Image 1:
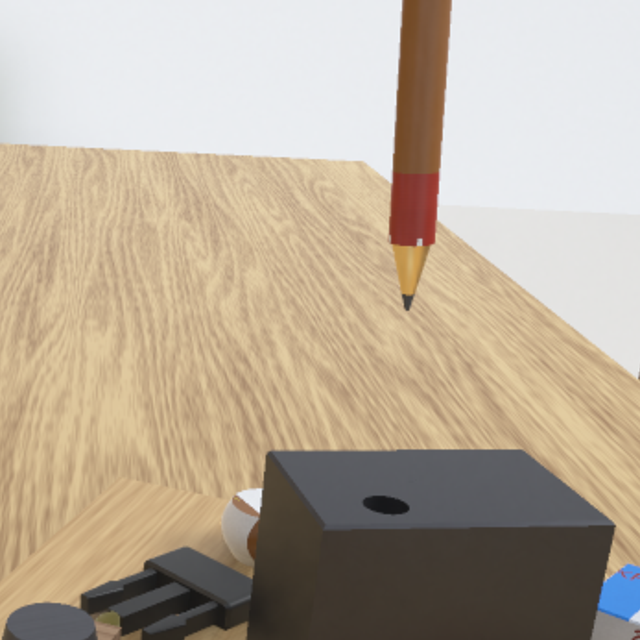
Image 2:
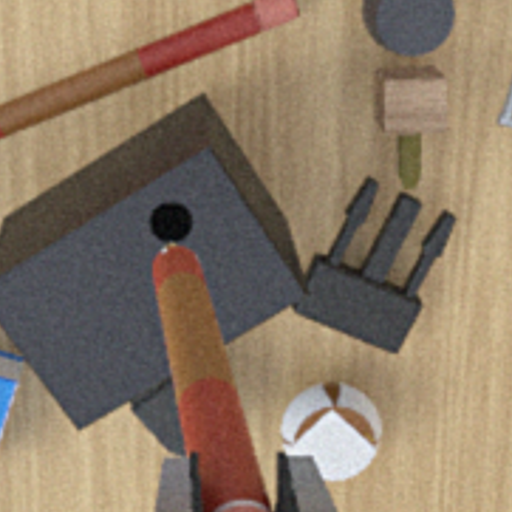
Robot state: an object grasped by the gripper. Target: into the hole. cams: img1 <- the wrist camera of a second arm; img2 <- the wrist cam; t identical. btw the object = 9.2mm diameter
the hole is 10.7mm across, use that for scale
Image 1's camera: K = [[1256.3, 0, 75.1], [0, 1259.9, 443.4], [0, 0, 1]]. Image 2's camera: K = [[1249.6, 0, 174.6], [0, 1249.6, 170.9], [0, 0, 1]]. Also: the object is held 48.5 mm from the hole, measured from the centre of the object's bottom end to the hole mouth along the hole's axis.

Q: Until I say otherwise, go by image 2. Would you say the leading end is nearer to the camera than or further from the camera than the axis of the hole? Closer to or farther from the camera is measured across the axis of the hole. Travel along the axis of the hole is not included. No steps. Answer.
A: nearer
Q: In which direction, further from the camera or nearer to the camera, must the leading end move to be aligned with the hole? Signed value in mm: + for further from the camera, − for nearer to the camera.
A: 11.7
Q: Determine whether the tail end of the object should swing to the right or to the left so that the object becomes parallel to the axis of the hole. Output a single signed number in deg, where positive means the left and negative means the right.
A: 4
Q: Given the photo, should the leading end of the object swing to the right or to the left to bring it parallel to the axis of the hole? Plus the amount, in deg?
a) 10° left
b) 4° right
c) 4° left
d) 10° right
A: b
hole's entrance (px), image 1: [385, 505]
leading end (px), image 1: [407, 309]
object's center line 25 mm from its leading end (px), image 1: [415, 187]
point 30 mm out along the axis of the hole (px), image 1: [404, 379]
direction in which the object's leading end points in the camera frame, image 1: [0.02, 0.94, 0.33]
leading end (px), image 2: [170, 244]
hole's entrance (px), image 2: [171, 222]
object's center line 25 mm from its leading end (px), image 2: [181, 290]
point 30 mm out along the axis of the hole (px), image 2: [172, 266]
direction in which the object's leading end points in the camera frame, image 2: [-0.08, -0.28, 0.96]
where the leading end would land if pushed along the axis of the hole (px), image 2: [169, 175]
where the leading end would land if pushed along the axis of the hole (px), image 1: [376, 524]
